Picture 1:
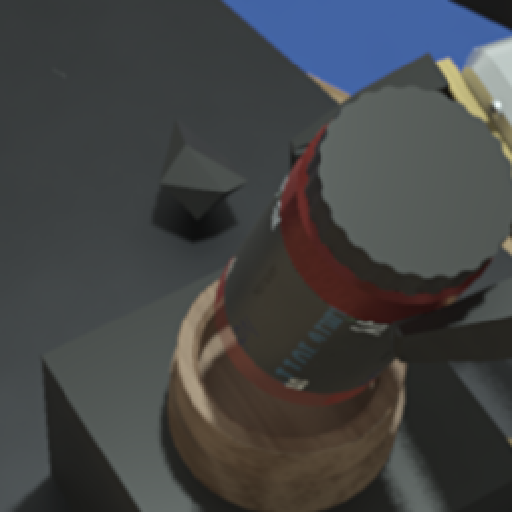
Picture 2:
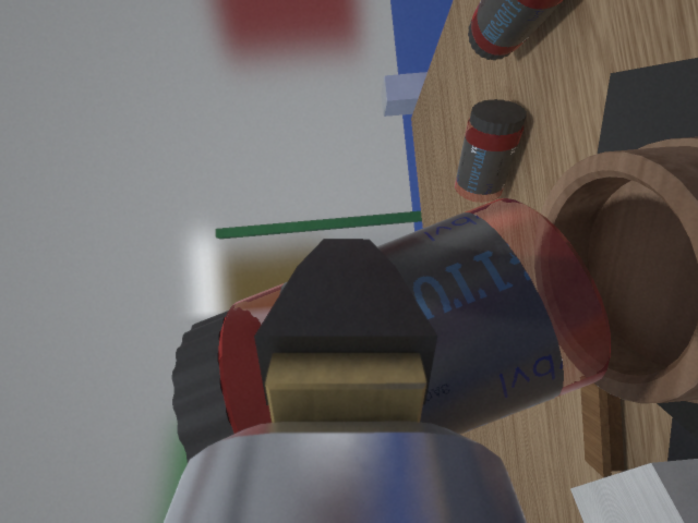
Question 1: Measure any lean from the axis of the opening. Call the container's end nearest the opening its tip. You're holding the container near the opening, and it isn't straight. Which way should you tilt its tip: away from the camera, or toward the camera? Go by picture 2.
away
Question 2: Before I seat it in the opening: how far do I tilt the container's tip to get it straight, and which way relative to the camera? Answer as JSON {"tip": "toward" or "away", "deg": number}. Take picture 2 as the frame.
{"tip": "away", "deg": 3}
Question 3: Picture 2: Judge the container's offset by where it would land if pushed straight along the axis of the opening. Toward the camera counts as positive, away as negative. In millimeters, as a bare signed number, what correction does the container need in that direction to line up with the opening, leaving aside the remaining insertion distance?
-1.6
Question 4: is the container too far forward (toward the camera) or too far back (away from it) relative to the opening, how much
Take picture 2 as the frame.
too far forward, 1.6 mm
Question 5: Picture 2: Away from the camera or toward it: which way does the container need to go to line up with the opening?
away
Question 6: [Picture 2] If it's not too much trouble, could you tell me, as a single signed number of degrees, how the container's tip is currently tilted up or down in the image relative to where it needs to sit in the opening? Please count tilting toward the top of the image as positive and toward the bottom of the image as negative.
+16°
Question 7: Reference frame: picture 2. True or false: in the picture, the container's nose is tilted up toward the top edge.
True
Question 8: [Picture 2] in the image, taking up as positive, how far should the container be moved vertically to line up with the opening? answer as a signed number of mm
+1.5 mm
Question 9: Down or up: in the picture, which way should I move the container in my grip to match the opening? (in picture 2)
up
